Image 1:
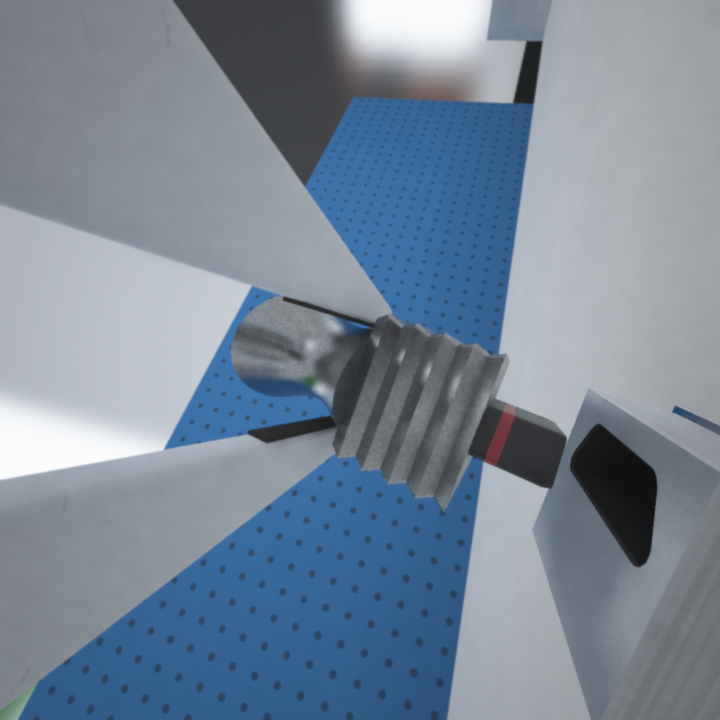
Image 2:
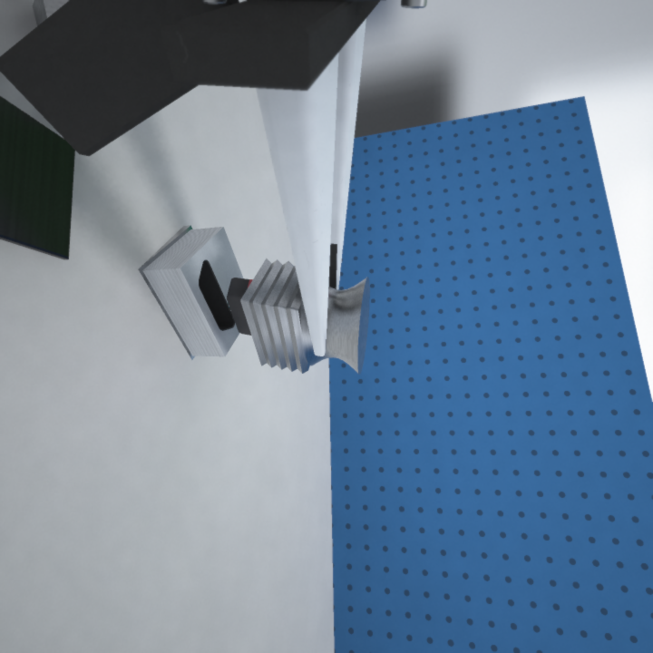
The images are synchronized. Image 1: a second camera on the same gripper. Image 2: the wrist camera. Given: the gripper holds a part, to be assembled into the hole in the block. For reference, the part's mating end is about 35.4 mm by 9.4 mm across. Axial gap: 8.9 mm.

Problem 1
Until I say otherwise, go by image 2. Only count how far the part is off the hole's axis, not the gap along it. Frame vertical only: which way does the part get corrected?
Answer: Toward the top
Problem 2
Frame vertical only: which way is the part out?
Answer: Toward the bottom
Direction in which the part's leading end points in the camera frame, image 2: [-0.97, -0.15, 0.21]
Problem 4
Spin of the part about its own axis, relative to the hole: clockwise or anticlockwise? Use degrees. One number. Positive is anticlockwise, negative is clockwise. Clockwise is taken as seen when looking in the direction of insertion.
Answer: 7
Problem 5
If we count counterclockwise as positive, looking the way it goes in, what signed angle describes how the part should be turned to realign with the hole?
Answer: -7°
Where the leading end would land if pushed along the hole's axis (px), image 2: [221, 310]
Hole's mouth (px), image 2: [216, 300]
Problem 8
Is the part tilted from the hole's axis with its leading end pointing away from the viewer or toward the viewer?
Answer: Toward
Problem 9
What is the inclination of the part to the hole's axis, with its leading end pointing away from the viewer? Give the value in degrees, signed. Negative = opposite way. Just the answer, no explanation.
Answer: -4
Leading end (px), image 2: [236, 310]
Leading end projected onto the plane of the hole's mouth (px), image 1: [597, 463]
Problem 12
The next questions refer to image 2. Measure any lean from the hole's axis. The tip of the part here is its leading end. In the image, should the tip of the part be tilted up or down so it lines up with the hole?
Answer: down
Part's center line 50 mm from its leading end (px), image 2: [335, 325]
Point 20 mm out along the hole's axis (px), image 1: [501, 439]
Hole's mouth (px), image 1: [608, 475]
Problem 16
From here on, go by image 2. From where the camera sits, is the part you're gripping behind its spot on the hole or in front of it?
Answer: Behind
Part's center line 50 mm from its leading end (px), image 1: [348, 365]
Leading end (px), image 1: [552, 448]
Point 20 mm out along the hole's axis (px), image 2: [252, 299]
